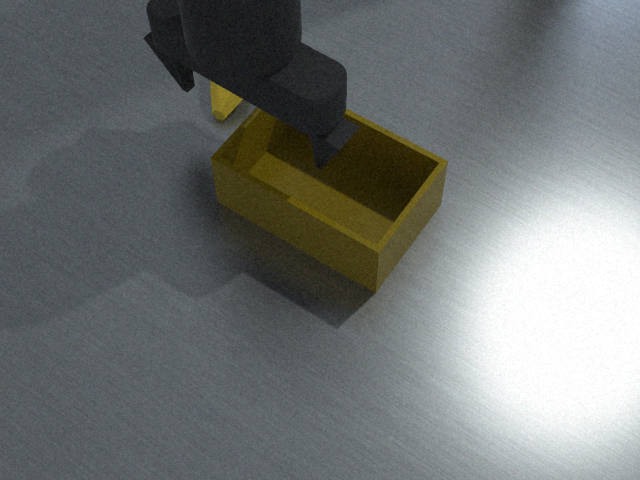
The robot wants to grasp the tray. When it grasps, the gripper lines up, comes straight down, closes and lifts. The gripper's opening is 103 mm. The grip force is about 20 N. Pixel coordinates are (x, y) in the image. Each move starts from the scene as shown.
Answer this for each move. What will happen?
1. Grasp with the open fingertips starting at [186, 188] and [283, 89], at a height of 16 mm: The fingers miss it, and close on air.
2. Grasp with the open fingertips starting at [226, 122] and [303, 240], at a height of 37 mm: It slips out as the fingers close.
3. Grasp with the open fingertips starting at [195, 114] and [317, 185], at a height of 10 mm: It's held firmly, and lifts cleanly.
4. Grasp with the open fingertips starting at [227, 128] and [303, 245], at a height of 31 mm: It slips out as the fingers close.
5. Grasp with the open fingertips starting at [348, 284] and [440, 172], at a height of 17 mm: It's held firmly, and lifts cleanly.
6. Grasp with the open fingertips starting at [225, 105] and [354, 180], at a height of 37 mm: It's held firmly, and lifts cleanly.
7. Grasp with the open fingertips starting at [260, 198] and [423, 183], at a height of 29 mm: A finger hits the tray on the way in.
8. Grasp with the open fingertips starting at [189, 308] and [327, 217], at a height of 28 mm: It's held firmly, and lifts cleanly.
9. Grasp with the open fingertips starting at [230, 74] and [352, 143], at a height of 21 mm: A finger hits the tray on the way in.
